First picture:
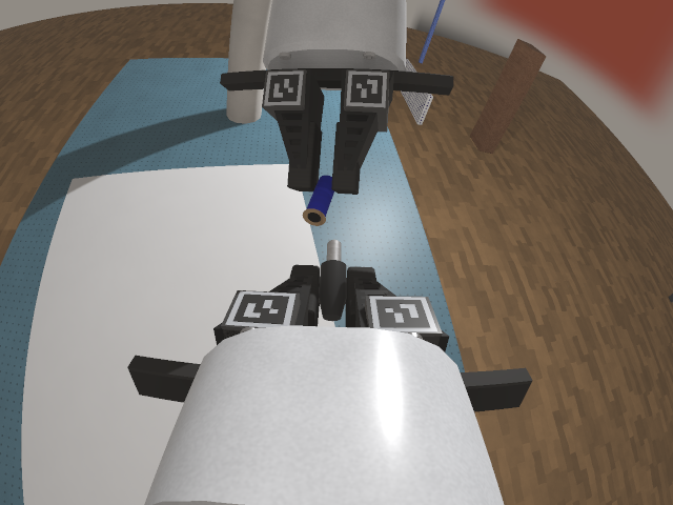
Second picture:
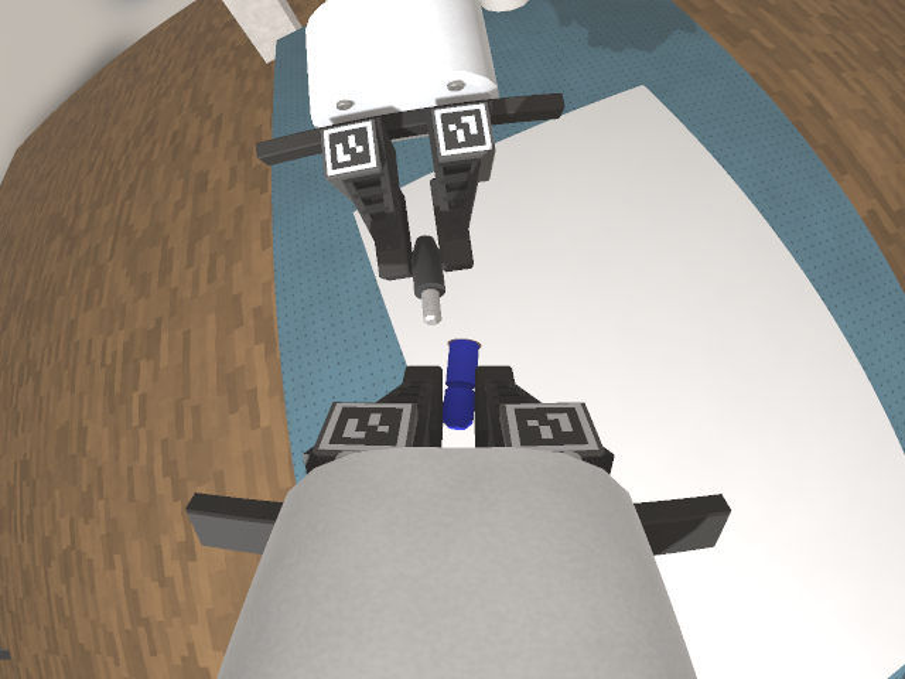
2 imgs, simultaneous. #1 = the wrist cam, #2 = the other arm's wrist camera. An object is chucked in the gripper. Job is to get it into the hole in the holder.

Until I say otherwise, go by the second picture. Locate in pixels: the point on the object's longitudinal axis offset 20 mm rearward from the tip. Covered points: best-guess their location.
[427, 268]
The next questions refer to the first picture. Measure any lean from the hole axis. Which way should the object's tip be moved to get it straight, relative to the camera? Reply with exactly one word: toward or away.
away
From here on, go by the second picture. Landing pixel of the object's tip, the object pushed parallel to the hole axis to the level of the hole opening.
[430, 347]
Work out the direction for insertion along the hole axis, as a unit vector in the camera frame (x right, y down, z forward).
[-0.09, 0.93, -0.36]
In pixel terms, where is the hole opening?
[464, 345]
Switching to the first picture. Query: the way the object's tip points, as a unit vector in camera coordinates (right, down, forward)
[0.02, -0.84, 0.54]
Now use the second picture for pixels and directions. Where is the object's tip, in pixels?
[432, 322]
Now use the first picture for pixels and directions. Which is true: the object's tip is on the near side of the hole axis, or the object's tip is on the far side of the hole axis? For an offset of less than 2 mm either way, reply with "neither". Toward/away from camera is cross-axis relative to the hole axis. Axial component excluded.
neither
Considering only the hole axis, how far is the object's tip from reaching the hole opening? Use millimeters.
7.9 mm
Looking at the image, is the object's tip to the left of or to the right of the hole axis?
Right
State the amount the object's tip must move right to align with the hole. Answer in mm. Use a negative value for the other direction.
-10.8
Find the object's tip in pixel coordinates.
[334, 242]
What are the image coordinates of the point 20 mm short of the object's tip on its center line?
[332, 288]
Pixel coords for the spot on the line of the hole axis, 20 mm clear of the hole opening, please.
[299, 255]
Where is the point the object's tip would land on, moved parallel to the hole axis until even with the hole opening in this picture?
[338, 227]
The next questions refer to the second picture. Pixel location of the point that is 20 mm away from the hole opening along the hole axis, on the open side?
[469, 282]
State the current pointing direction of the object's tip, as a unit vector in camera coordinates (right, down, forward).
[0.11, 0.88, -0.47]
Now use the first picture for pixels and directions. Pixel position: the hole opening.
[314, 217]
